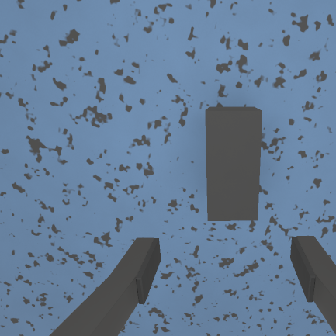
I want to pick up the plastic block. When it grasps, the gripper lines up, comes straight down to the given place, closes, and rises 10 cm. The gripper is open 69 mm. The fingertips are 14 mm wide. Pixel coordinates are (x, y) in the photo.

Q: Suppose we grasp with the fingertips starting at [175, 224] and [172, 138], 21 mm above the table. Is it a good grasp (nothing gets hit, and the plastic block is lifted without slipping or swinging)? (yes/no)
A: no
